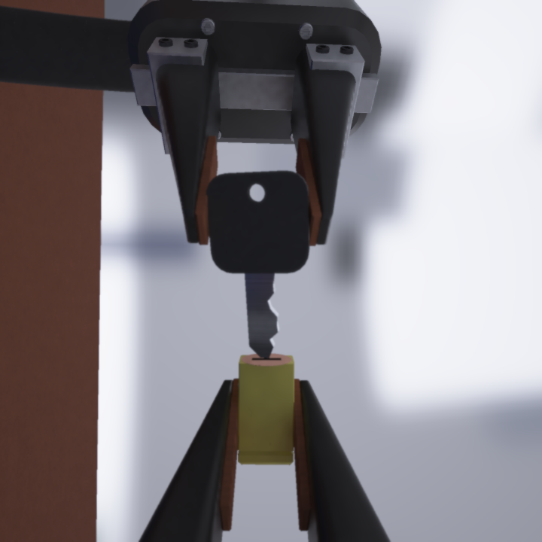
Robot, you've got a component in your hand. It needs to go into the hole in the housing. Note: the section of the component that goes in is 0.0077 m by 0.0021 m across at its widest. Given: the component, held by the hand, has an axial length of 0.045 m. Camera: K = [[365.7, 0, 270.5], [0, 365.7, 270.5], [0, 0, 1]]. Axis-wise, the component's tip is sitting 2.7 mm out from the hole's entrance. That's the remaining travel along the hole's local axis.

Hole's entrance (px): [266, 359]
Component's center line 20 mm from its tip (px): [261, 280]

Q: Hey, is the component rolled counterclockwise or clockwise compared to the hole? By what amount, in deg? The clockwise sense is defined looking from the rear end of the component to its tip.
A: 9° clockwise

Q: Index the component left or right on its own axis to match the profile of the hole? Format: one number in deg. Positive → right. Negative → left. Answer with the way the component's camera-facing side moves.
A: 9
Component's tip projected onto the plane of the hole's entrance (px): [265, 366]

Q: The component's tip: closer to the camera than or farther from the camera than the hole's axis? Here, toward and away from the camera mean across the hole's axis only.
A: Closer

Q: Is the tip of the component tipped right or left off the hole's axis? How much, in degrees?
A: 3° right

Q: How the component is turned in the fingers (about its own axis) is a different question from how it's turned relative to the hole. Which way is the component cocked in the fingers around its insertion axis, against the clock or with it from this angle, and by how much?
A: With the clock, 12°

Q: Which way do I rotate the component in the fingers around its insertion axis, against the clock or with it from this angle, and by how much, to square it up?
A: Against the clock, 12°

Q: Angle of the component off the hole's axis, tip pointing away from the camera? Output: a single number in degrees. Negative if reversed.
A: 14

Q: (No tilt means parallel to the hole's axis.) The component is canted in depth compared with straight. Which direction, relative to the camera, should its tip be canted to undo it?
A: Toward the camera
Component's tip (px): [265, 355]
